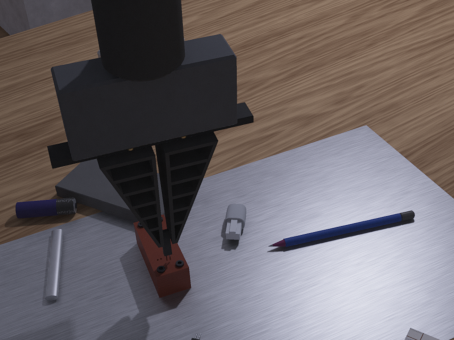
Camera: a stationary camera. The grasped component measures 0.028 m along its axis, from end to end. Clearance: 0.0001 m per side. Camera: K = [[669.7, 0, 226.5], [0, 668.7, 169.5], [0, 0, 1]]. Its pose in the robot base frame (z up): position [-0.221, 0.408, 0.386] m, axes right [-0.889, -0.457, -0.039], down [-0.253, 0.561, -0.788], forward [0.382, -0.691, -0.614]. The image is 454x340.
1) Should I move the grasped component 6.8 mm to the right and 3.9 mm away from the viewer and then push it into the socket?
No. That move goes the wrong way. Tilt the grasped component's back end 5 degrees toward the viewer, pivoting on its lower end. Turn it 3 degrees anticlockwise, as seen from its back end. Shift the grasped component 6.8 mm to the left and 3.9 mm away from the viewer. Then guide it straight in.
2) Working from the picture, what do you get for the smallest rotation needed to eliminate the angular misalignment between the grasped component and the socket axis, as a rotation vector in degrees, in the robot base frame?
[-4, -4, 0]
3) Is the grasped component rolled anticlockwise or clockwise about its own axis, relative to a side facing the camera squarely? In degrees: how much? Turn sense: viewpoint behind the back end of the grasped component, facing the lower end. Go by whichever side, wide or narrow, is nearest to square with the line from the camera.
Hard to tell from this view: probably between 42 degrees clockwise and 27 degrees anticlockwise. A closer look or another angle would help.
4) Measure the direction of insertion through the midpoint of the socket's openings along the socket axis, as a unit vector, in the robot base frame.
[0.00, 0.00, -1.00]
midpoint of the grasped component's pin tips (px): (168, 260)
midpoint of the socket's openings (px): (159, 259)
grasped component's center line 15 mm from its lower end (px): (166, 244)
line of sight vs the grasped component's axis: 50 degrees
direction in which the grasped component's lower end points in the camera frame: [0.06, 0.84, 0.54]
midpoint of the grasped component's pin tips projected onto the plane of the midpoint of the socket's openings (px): (168, 261)
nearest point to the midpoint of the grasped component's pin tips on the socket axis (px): (159, 257)
